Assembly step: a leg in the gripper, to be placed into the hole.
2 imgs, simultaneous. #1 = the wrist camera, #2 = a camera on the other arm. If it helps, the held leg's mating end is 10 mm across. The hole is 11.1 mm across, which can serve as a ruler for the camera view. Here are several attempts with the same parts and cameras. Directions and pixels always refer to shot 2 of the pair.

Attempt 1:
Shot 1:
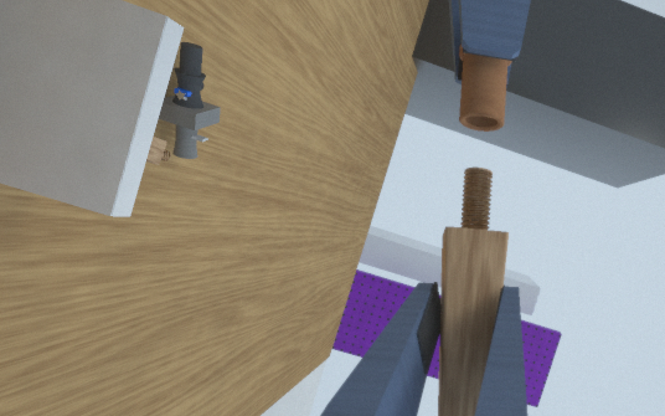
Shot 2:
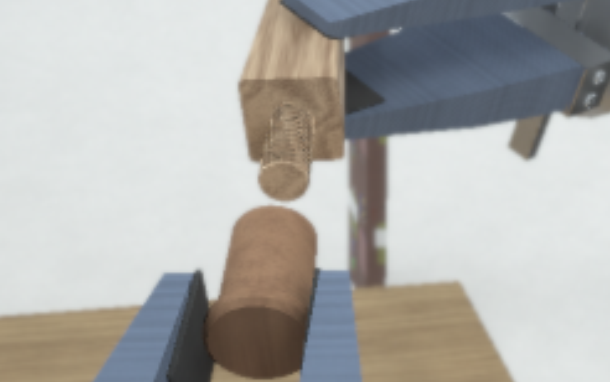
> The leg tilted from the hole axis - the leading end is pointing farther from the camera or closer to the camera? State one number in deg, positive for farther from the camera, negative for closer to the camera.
0
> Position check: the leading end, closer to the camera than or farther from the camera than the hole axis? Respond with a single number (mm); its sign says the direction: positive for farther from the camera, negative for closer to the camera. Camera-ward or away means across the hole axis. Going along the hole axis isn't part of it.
0.0
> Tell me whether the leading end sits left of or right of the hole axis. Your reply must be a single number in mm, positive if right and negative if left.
0.0
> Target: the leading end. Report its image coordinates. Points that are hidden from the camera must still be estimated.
x=283, y=182

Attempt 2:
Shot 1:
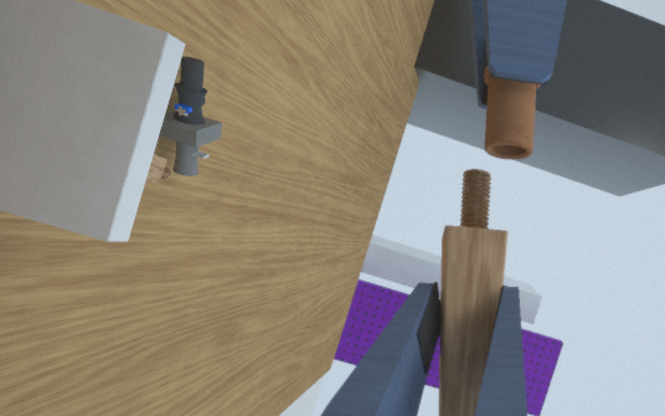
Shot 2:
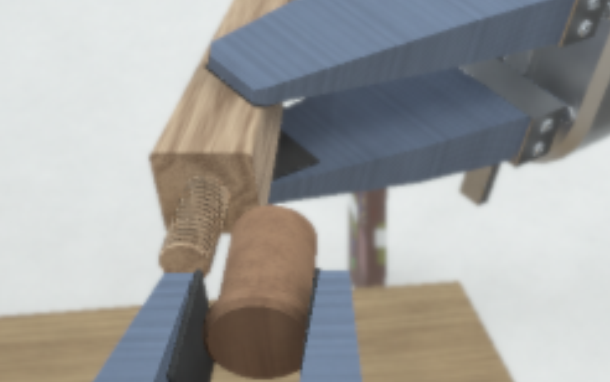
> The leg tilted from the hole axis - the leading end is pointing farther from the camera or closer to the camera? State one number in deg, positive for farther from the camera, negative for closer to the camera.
1
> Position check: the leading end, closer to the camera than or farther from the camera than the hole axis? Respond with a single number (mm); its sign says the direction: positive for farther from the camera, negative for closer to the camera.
12.5
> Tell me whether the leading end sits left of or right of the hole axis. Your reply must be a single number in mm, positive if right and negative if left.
-15.0
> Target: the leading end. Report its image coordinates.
x=184, y=264

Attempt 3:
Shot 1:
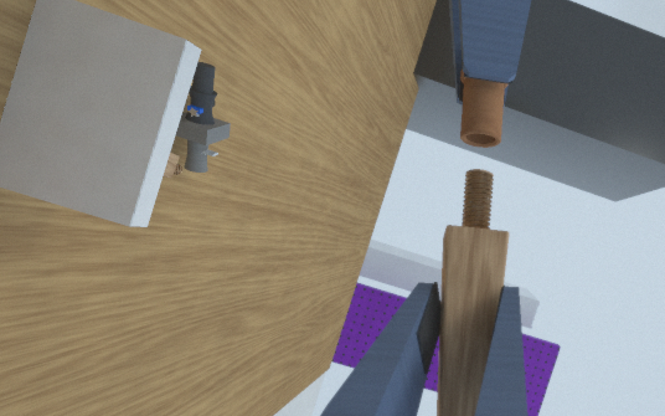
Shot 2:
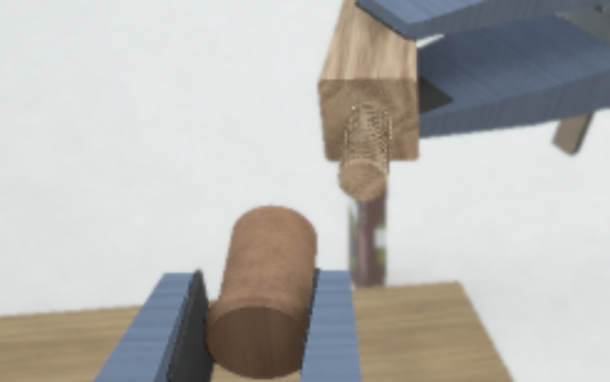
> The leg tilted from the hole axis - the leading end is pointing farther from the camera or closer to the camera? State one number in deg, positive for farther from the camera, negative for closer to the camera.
0
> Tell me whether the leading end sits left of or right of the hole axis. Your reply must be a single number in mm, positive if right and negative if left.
15.1
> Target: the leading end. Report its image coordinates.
x=362, y=181

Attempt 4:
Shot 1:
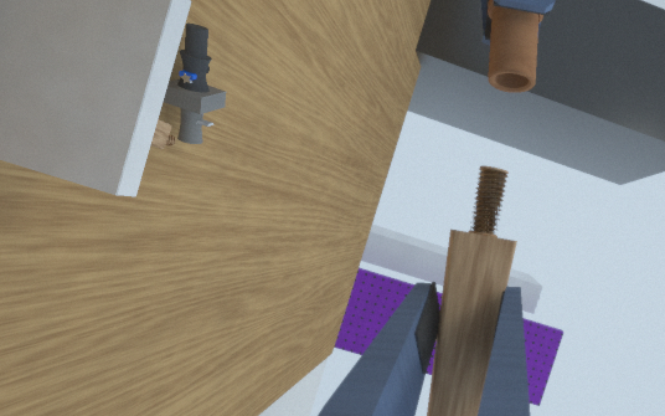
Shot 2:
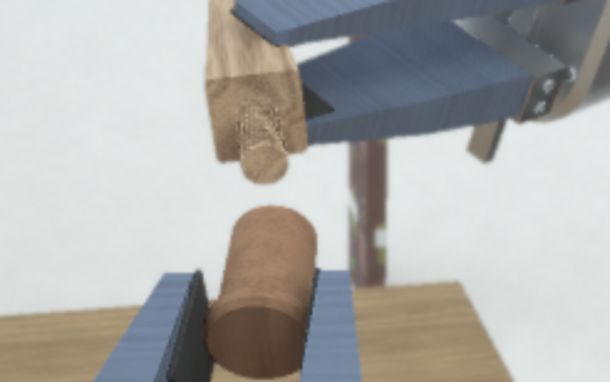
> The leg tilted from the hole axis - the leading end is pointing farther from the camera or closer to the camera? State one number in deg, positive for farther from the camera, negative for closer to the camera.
-8
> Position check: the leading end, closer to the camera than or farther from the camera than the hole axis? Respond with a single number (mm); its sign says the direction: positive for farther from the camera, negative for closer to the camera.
4.4
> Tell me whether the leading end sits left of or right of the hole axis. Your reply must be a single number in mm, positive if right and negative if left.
-4.1
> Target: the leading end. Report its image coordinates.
x=264, y=165
